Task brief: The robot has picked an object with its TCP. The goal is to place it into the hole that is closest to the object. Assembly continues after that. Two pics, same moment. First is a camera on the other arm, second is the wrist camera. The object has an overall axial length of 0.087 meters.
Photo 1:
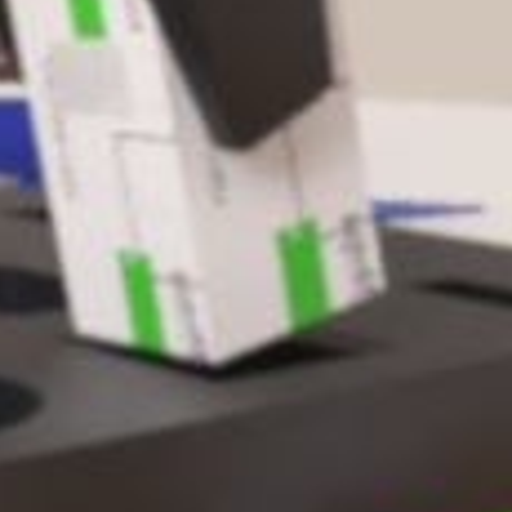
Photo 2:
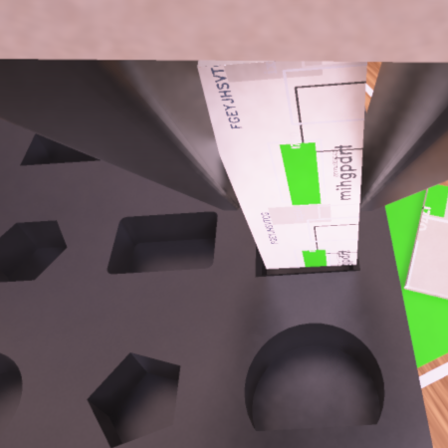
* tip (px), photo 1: [229, 310]
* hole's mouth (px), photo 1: [227, 342]
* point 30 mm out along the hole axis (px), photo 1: [229, 121]
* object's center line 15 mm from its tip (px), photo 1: [210, 203]
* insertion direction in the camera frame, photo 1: [-0.02, 0.98, 0.20]
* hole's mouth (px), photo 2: [305, 232]
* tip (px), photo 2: [310, 226]
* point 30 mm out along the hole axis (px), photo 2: [300, 171]
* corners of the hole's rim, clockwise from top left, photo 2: [262, 202], [344, 197], [353, 266], [261, 271]
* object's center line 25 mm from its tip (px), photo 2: [304, 187]
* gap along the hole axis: 5 mm
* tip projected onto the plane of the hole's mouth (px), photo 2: [310, 235]
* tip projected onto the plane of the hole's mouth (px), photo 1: [229, 345]
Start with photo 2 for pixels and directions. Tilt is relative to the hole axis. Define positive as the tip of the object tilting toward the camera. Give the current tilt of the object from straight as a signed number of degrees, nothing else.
-12
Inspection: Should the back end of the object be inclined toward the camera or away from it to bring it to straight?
The back end should be inclined 12° away from the camera.
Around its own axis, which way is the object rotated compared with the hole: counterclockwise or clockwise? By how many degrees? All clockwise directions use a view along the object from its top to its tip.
2° clockwise
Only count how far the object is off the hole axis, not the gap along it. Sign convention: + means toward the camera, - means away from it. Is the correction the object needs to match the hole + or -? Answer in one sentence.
The correction is -.
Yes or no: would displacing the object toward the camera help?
No
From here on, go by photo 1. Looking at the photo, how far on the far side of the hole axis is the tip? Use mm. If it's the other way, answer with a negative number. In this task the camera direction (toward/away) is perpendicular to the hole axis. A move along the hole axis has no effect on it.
-2
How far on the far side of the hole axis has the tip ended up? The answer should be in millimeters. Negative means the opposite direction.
-2
